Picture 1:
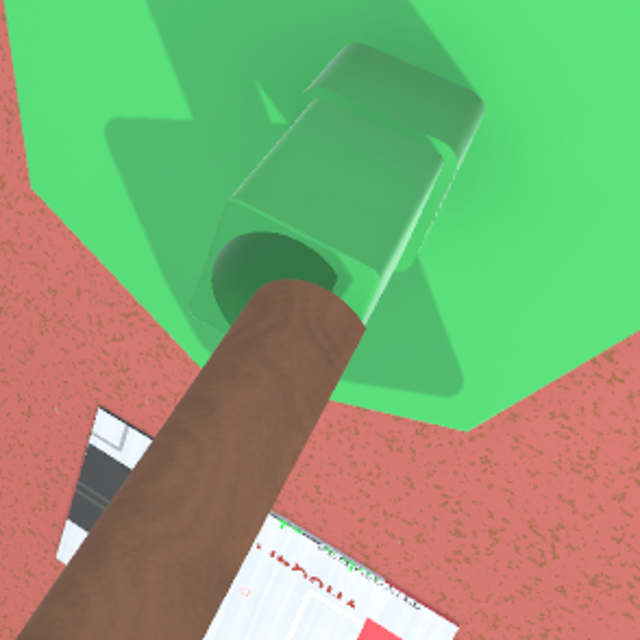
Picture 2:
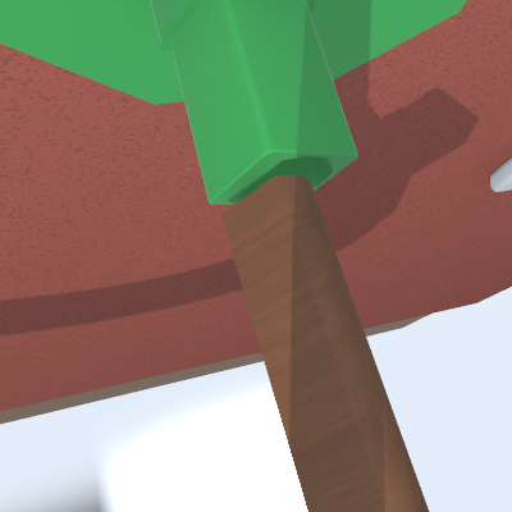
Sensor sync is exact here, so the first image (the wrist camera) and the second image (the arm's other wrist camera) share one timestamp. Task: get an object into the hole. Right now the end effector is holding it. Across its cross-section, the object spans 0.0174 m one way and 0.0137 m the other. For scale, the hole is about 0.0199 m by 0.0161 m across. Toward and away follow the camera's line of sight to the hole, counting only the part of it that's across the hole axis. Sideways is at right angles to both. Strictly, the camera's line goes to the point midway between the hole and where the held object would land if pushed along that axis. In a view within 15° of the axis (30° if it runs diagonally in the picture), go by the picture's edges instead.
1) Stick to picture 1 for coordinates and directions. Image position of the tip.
(307, 336)

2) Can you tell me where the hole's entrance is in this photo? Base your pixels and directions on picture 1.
(278, 296)

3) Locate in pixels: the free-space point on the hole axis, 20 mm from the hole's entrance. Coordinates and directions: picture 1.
(223, 378)

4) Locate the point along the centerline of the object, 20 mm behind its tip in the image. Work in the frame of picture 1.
(250, 432)

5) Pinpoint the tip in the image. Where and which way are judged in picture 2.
(266, 198)

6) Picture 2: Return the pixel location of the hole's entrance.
(285, 180)

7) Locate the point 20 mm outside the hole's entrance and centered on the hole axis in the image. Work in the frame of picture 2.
(313, 276)

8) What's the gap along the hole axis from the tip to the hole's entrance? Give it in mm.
4.1 mm

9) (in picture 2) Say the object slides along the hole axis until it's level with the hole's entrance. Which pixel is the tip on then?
(261, 179)

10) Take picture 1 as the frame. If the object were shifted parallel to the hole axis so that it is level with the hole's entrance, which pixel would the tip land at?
(317, 320)

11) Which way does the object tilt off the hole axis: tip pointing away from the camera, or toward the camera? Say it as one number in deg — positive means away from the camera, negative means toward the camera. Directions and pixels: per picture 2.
+3

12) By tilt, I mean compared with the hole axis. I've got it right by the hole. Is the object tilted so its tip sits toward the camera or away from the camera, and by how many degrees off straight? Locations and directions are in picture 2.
Tip away from the camera, 3°

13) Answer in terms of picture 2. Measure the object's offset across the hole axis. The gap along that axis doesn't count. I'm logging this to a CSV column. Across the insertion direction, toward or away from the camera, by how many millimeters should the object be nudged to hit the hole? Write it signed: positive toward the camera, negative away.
-4.0

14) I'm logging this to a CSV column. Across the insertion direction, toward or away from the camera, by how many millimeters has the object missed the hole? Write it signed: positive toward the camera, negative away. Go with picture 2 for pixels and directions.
4.0

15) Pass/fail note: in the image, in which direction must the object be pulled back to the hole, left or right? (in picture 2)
Right

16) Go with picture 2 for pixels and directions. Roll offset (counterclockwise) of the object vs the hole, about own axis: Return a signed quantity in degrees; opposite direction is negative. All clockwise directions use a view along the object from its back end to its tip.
-12

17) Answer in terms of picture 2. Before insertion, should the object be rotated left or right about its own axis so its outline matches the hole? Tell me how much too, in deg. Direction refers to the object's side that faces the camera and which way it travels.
12 degrees left

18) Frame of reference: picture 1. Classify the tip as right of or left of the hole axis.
Right

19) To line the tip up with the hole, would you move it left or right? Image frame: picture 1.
Left

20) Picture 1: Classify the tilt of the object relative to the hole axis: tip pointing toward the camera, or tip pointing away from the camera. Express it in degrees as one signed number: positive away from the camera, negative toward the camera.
-4

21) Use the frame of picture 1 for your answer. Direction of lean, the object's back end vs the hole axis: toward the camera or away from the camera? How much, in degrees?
4 degrees away
